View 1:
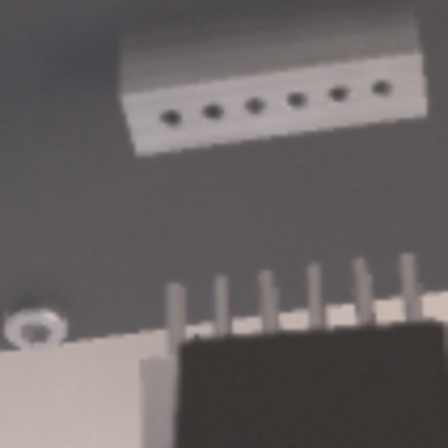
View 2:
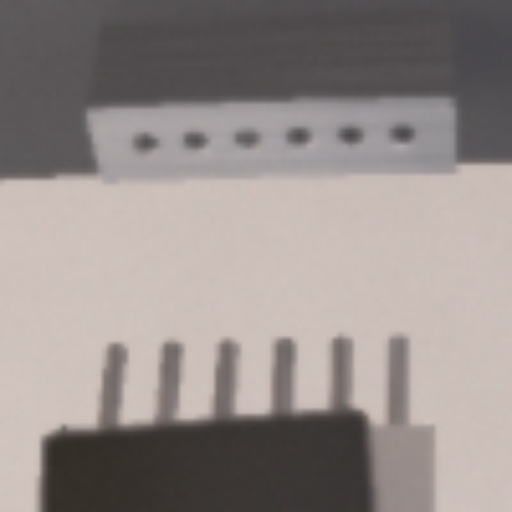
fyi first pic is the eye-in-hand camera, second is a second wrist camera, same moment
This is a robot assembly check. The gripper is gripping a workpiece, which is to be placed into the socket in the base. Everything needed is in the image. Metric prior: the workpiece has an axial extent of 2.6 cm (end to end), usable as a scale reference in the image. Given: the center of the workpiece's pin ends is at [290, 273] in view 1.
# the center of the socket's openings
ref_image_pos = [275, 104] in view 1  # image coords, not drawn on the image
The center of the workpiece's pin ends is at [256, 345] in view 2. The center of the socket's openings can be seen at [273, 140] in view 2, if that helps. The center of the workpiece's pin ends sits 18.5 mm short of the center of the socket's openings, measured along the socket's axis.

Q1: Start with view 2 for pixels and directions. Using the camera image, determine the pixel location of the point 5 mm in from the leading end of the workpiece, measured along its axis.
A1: [252, 408]
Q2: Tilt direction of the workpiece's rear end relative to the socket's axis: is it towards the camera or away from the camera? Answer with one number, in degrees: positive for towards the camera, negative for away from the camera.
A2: 0.1
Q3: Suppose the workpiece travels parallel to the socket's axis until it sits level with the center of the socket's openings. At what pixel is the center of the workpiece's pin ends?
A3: [272, 138]
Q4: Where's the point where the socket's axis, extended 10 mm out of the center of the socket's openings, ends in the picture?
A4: [265, 247]
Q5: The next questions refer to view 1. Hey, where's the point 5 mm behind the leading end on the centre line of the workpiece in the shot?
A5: [294, 324]
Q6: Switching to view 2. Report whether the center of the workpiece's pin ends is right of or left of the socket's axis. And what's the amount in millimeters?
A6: Left, 0.1 mm
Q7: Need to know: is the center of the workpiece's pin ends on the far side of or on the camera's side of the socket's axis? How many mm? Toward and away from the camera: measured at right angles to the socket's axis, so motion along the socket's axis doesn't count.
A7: Camera's side, 0.1 mm
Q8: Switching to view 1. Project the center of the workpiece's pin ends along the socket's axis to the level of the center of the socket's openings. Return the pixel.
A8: [276, 105]
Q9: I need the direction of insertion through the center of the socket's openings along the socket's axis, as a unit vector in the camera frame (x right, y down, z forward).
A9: [-0.07, -0.83, 0.56]
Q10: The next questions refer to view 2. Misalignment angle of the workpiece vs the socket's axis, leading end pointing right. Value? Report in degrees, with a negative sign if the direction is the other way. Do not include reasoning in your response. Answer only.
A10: -0.4
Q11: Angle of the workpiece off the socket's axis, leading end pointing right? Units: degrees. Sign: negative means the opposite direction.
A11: -0.4
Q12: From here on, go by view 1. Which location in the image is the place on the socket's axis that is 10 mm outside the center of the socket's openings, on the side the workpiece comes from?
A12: [283, 191]
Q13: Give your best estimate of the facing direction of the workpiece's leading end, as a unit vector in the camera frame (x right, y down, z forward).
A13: [-0.06, -0.83, 0.56]
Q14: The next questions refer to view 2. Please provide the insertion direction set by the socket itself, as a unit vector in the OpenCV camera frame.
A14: [0.07, -0.84, 0.54]
